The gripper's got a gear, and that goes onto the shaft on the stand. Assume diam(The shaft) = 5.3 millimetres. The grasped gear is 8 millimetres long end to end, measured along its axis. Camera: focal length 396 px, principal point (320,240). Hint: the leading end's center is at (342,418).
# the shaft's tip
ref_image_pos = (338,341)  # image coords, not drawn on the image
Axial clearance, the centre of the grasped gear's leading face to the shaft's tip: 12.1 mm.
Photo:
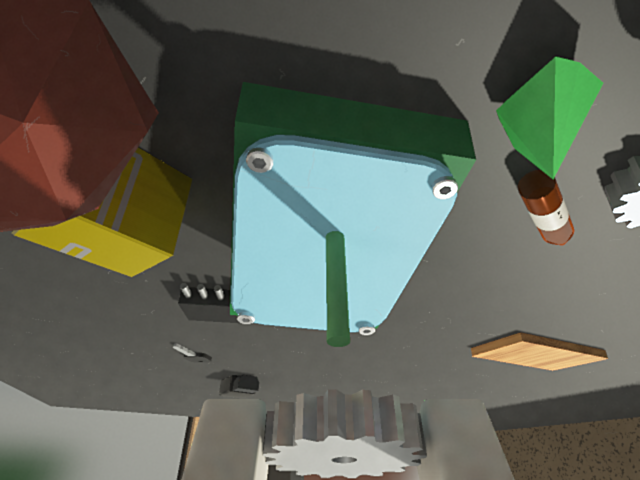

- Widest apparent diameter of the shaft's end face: 24 px
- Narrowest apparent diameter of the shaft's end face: 11 px
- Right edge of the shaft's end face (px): (350,341)
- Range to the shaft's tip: 9.1 cm
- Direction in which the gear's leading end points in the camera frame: [0.00, -0.74, 0.67]
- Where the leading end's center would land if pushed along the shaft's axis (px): (340,367)
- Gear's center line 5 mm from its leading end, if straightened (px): (343,442)
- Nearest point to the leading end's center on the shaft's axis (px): (340,396)
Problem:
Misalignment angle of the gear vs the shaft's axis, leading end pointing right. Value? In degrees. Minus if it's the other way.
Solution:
0
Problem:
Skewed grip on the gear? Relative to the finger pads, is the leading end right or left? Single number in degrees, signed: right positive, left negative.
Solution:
0
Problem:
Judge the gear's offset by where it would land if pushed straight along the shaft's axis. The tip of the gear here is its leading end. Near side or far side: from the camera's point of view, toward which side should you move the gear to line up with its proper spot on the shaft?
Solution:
Near side
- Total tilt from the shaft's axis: 0 deg
